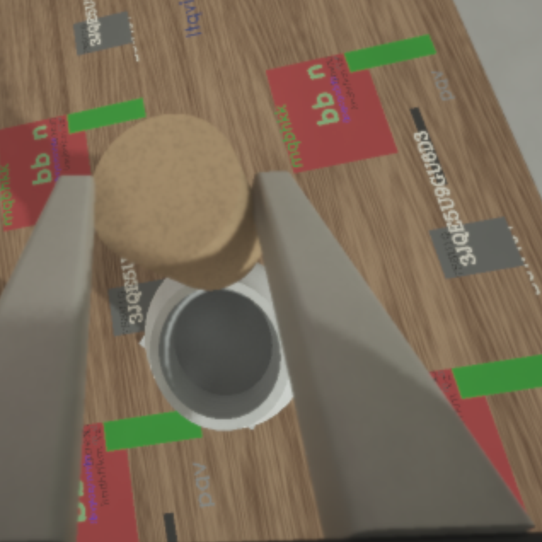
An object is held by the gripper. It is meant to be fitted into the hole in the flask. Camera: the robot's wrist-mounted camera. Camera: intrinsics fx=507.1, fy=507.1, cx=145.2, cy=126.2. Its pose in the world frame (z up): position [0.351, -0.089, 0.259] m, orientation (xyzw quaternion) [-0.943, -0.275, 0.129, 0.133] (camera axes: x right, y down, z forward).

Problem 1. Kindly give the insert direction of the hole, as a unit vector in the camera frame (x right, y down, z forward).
[0.17, 0.32, 0.93]
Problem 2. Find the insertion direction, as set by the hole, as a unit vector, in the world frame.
[0.00, 0.00, -1.00]
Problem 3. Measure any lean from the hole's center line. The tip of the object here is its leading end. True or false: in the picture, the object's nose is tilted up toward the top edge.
False
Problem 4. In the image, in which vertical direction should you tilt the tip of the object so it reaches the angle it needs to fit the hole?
Up
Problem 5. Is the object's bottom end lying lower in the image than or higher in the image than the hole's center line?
Higher
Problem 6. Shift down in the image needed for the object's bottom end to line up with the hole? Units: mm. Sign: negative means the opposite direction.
25.8
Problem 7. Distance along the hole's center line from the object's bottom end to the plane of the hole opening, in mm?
Can't tell exactly when looking along the axis: roughly 0 to 14 mm. A side view would settle it.
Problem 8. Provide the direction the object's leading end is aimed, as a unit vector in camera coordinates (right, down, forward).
[0.38, 0.45, 0.81]
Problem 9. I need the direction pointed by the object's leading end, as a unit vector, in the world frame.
[0.27, -0.01, -0.96]
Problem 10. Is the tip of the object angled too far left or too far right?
Too far right
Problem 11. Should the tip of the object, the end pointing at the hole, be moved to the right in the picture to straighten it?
No
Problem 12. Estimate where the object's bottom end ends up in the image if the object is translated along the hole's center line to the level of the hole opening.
(211, 237)
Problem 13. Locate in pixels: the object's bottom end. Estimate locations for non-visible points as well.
(209, 232)
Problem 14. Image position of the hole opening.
(218, 350)
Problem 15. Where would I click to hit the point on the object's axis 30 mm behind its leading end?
(162, 187)
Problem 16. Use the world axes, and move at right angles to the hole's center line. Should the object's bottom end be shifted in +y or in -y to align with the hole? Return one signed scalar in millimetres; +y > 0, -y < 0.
-21.0
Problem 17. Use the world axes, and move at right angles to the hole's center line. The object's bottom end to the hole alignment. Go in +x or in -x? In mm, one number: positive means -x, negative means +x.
-15.0
